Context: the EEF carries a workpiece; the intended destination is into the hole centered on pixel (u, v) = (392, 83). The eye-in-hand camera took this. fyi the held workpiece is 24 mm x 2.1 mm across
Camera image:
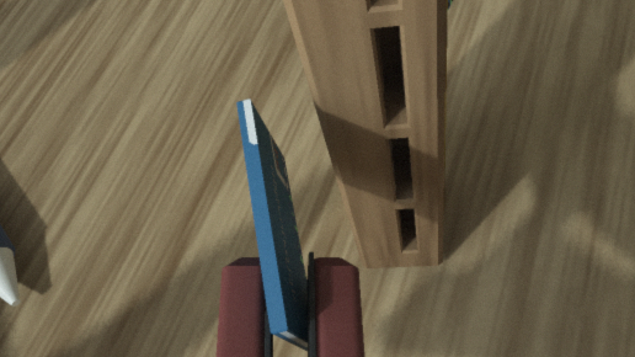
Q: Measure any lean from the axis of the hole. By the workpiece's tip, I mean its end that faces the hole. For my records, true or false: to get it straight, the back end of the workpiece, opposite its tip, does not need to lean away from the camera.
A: True
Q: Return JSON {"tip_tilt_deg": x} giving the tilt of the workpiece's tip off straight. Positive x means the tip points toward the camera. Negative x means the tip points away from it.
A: {"tip_tilt_deg": 5.6}
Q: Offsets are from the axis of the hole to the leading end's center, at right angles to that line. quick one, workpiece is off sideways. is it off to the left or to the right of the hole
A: to the left
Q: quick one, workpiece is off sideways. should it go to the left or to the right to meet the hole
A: to the right
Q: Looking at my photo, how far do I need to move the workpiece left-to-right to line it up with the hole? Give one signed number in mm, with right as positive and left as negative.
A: +20.0 mm
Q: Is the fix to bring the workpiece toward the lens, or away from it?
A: Toward the lens, 10.7 mm.
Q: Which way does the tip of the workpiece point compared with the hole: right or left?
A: Left
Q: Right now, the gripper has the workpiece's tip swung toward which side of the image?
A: Left
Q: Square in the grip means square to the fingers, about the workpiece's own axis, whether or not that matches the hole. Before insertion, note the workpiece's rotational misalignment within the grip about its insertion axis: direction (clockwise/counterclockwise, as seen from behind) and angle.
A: Counterclockwise, 11.5°
